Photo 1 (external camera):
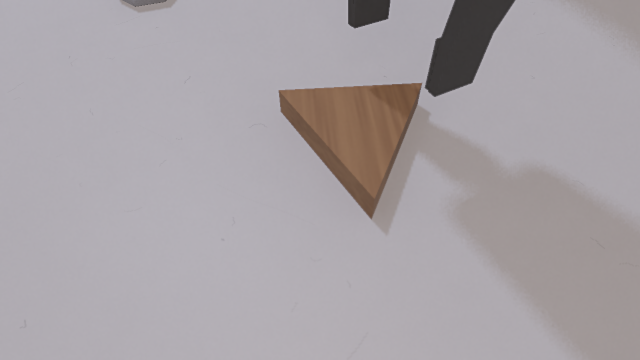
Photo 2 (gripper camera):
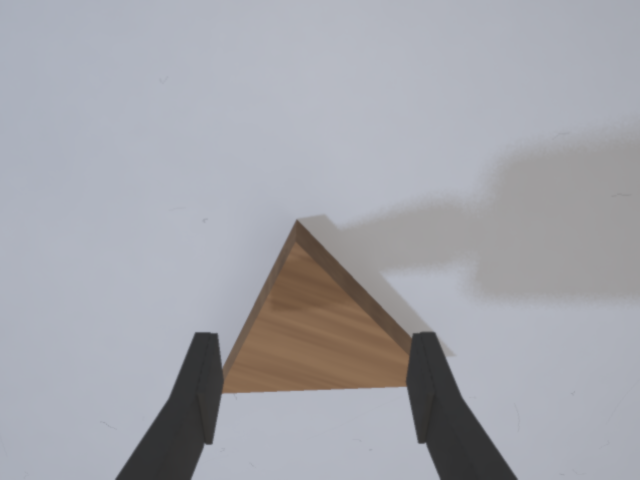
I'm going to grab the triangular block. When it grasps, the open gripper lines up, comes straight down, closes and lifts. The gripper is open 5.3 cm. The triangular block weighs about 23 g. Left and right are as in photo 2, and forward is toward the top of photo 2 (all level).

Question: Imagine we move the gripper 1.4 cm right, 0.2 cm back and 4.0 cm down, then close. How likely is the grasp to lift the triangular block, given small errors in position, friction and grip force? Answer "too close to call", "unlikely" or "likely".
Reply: unlikely

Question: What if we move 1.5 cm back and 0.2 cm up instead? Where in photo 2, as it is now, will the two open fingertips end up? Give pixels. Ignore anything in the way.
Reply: (225, 397) and (404, 397)

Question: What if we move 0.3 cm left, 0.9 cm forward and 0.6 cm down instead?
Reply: (211, 319) and (397, 319)

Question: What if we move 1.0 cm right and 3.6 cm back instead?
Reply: (263, 437) and (428, 437)

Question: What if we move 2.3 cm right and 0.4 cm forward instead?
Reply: (304, 346) and (493, 345)
